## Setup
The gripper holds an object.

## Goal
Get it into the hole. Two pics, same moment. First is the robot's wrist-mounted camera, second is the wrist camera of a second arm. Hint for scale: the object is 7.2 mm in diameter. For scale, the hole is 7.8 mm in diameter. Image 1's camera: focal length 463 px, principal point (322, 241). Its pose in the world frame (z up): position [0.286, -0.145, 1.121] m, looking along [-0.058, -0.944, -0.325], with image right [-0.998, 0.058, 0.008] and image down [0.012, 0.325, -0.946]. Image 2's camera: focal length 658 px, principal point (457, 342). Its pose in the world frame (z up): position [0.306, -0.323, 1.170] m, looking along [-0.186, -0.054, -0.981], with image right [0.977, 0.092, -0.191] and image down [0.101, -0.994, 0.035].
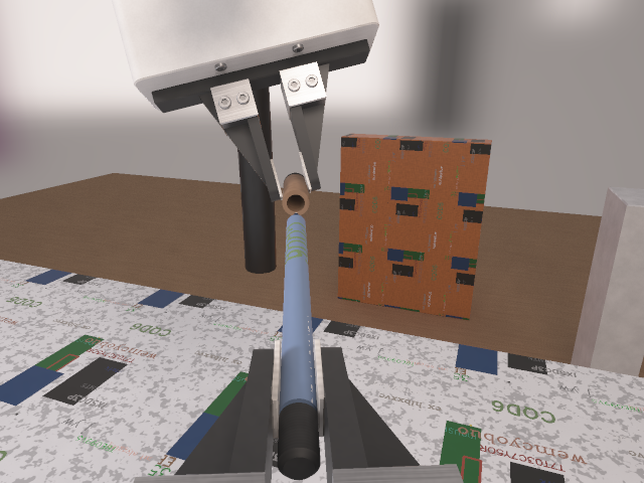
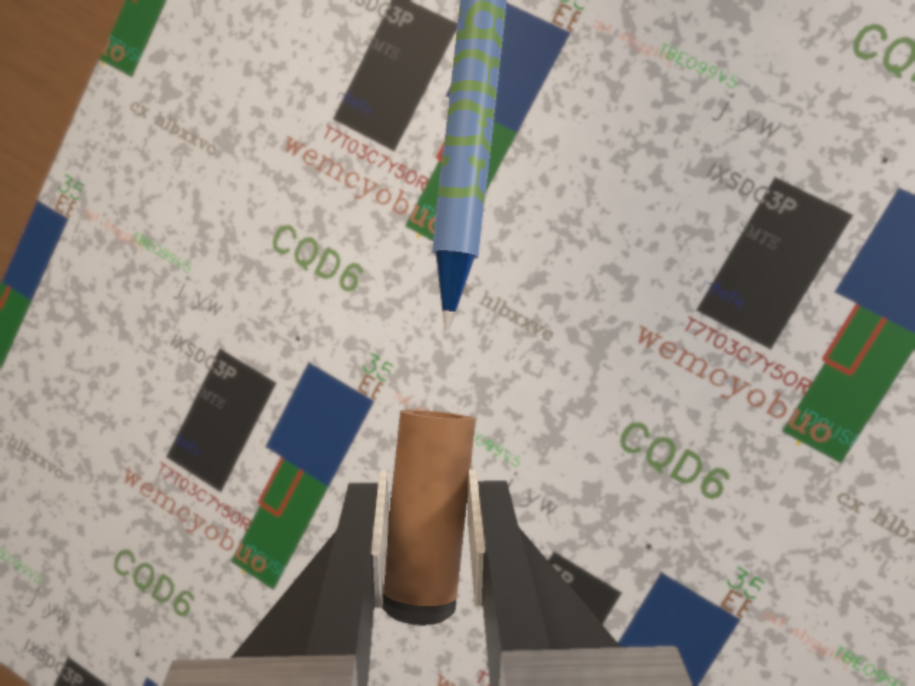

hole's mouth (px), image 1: (295, 203)
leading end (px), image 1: (295, 213)
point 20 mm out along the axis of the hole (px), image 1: (296, 219)
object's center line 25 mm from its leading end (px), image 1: (296, 237)
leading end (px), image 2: (446, 330)
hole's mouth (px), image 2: (438, 414)
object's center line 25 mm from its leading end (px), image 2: (464, 169)
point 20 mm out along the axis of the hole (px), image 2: (451, 284)
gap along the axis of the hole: 13 mm
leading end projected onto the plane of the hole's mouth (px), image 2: (437, 414)
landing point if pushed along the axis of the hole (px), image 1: (295, 203)
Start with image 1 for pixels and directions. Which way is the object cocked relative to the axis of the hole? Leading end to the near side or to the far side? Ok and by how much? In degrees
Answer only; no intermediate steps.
0 deg
